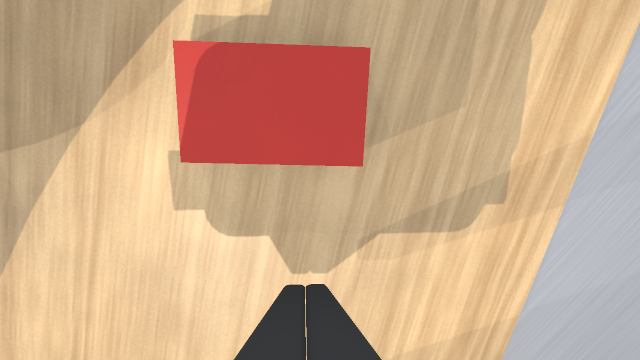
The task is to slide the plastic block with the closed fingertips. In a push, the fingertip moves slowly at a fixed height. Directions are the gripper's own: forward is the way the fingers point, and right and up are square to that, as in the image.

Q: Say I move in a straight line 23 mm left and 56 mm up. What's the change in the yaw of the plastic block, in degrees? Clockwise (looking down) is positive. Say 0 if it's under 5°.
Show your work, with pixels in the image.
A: The push goes from (305, 293) to (226, 132).
In the image, it goes mostly up.
The center of mass is at (274, 103).
The push's line passes left of the center of mass.
Pushing up, left of the center of mass, turns it clockwise.
Answer: 19
